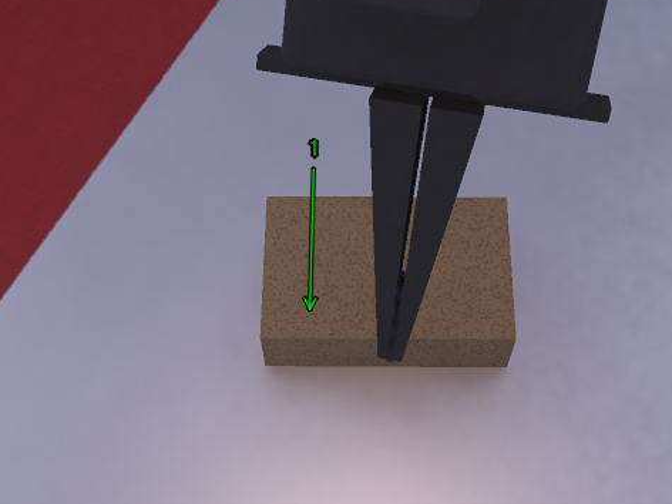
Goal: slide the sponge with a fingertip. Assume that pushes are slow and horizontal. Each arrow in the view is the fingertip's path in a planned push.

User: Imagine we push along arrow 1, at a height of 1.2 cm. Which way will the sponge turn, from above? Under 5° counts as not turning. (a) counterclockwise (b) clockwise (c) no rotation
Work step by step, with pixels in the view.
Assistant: The push goes from (313, 168) to (309, 309).
In the view, it goes mostly down.
The center of mass is at (386, 281).
The push's line passes left of the center of mass.
Pushing down, left of the center of mass, turns it counterclockwise.
Answer: a
